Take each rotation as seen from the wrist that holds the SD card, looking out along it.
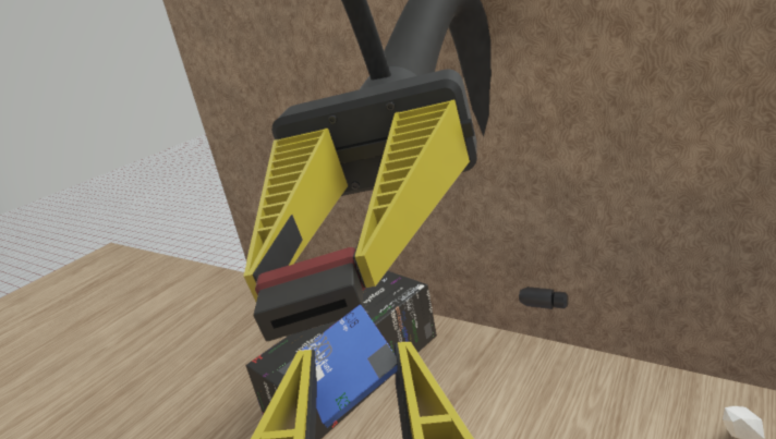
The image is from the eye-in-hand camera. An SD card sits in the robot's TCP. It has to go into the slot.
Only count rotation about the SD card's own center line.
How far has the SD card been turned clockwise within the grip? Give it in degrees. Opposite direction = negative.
-29.8
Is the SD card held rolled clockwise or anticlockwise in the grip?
Anticlockwise
